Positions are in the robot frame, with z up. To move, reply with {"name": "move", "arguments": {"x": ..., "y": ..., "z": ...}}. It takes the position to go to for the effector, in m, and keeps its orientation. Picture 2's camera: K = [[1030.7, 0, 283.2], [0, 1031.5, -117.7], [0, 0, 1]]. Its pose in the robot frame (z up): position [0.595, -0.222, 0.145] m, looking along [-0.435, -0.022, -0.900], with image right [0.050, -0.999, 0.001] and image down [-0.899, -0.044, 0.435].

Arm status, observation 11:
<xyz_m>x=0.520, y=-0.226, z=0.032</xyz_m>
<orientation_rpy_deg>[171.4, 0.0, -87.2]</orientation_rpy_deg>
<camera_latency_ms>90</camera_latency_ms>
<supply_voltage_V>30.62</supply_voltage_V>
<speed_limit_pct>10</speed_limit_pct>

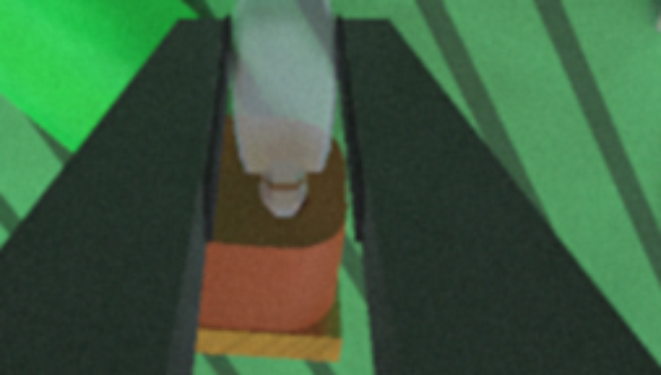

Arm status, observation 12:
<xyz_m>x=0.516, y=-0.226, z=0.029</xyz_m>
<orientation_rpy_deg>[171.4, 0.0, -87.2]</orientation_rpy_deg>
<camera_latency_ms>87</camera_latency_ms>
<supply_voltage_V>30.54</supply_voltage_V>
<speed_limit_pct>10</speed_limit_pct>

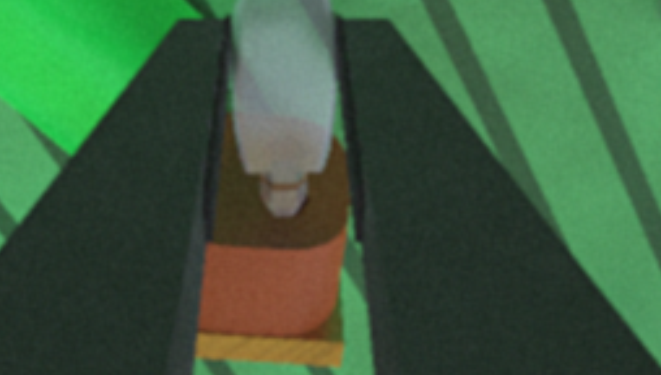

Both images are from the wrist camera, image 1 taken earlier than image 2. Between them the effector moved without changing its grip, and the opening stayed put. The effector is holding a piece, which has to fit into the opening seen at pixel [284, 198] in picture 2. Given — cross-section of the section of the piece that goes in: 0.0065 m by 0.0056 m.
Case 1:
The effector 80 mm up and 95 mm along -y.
{"name": "move", "arguments": {"x": 0.516, "y": -0.321, "z": 0.109}}

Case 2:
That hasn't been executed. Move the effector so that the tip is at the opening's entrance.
{"name": "move", "arguments": {"x": 0.514, "y": -0.226, "z": 0.025}}

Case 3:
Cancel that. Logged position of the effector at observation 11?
x=0.520, y=-0.226, z=0.032

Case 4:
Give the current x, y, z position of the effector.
x=0.516, y=-0.226, z=0.029

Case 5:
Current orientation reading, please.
[171.4, 0.0, -87.2]
